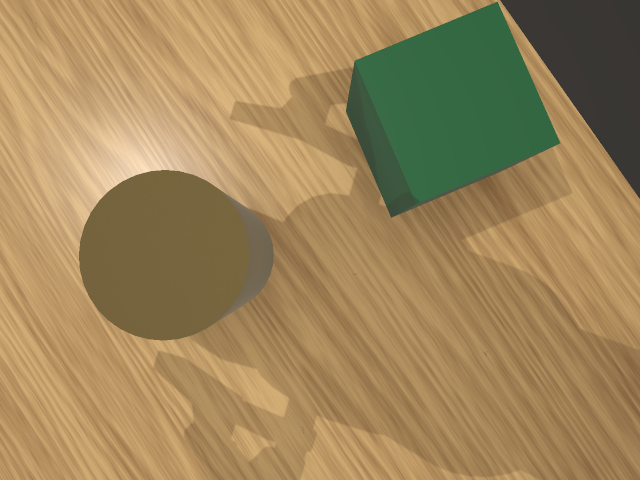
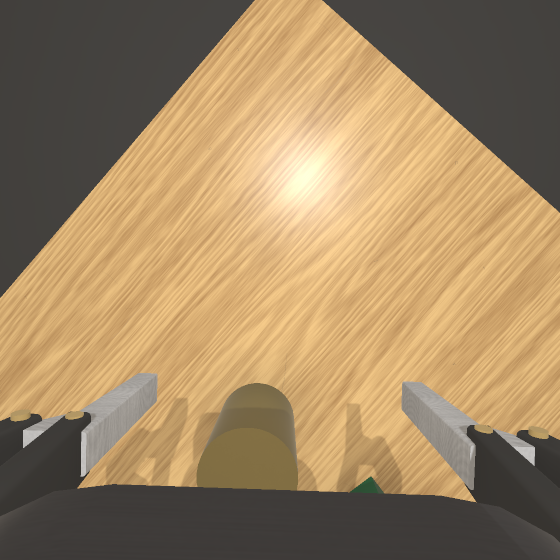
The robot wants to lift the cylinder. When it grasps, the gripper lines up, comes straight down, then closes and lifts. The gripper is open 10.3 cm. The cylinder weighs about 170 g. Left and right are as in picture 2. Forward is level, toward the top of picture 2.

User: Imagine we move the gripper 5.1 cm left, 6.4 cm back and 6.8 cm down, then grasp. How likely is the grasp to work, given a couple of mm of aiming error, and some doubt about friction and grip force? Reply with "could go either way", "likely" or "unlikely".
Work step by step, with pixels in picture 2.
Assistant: Open fingertips: [114, 454] and [281, 459]
Their height above the table: 5.1 cm
Way in: a finger hits the cylinder at [296, 474].
Answer: unlikely

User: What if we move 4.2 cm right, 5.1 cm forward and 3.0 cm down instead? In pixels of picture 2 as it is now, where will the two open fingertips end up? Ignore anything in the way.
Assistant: [260, 267] and [467, 273]

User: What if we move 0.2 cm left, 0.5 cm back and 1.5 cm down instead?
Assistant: [164, 388] and [387, 395]

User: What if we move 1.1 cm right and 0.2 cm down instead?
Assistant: [184, 386] and [425, 393]

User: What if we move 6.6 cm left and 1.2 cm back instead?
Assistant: [2, 414] and [244, 422]

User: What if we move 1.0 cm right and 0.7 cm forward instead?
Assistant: [180, 371] and [425, 378]

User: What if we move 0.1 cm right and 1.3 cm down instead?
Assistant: [168, 378] and [393, 385]

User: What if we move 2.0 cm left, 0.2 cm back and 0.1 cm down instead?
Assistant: [111, 391] and [353, 398]

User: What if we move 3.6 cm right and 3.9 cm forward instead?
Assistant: [242, 294] and [490, 301]
